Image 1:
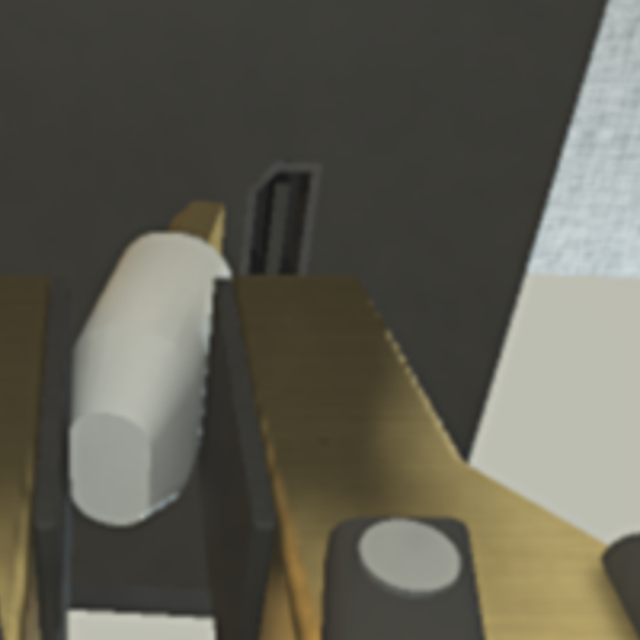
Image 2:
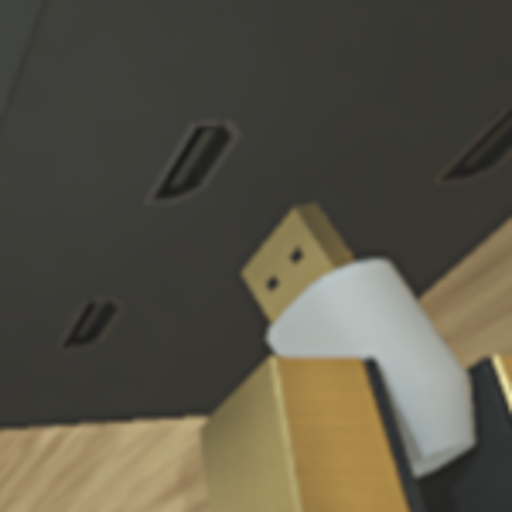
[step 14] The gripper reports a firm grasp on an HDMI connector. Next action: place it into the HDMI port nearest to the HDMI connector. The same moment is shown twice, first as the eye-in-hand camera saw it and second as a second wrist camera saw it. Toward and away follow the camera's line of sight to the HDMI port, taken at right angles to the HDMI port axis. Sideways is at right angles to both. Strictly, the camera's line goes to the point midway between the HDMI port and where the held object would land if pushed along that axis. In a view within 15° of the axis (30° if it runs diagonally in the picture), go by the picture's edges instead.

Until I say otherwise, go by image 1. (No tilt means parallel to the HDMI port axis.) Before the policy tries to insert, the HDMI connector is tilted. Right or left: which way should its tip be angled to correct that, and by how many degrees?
Left, 12 degrees
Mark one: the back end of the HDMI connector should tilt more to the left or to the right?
right
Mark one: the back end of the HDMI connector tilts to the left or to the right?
left
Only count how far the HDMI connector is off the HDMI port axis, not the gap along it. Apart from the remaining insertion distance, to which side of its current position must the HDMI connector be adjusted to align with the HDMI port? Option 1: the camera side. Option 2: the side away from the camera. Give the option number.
2
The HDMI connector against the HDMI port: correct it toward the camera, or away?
away
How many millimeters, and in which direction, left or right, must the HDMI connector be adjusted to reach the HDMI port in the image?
8 mm, right
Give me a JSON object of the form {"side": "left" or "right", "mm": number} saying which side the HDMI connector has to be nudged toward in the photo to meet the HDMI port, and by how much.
{"side": "right", "mm": 8}
